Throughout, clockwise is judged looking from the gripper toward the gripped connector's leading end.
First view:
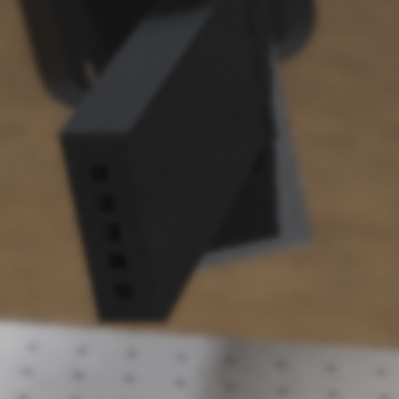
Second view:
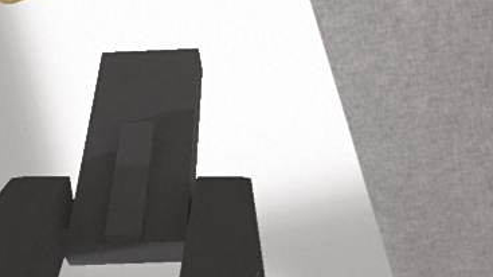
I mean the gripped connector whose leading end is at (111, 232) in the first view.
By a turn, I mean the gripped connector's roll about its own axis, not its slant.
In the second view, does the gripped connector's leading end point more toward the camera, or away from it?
Away
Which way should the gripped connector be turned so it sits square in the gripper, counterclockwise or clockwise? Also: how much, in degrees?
Clockwise, 3 degrees
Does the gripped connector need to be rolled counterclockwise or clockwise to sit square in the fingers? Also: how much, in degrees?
Clockwise, 3 degrees
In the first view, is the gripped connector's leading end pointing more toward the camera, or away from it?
Toward
